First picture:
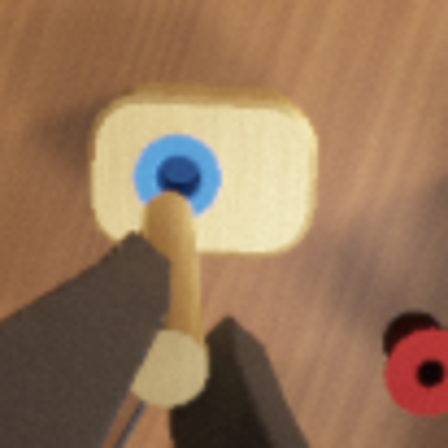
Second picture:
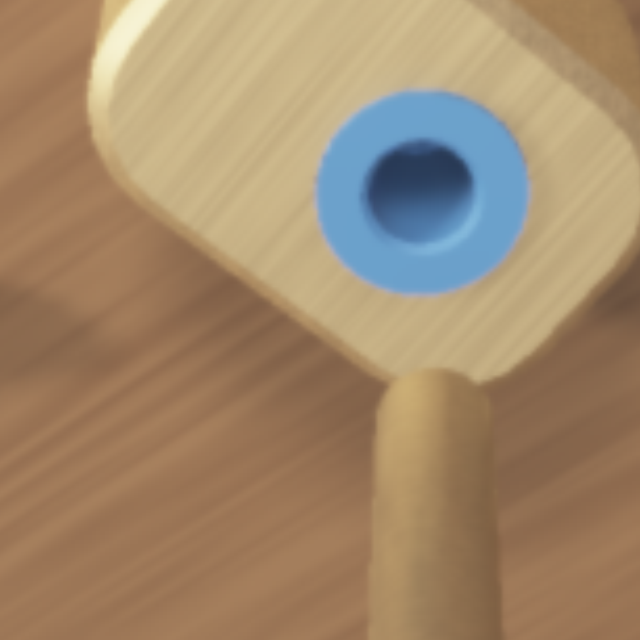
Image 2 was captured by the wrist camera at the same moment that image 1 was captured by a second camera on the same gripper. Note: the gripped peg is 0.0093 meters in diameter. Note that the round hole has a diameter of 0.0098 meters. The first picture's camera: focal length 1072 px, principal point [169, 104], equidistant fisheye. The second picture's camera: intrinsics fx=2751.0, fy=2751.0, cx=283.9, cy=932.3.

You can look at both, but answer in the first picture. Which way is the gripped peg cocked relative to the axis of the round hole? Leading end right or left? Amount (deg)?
3° left
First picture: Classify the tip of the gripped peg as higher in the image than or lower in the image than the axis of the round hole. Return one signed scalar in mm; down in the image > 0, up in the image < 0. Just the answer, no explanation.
0.0
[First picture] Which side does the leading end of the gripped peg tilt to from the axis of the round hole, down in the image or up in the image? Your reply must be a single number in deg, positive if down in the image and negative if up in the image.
-1
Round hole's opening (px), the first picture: [177, 178]
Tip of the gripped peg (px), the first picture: [167, 217]
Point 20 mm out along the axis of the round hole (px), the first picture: [173, 195]
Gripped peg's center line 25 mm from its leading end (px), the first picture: [167, 253]
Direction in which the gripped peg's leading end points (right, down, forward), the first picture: [0.00, -0.13, 0.99]
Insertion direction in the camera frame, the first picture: [0.05, -0.10, 0.99]
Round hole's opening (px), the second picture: [422, 197]
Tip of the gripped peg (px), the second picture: [434, 422]
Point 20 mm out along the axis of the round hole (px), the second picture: [427, 297]
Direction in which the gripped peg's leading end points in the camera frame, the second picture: [0.04, -0.60, 0.80]
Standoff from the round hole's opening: 41.4 mm
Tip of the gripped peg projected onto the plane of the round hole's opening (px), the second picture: [422, 198]
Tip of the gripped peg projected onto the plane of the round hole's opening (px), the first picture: [177, 178]
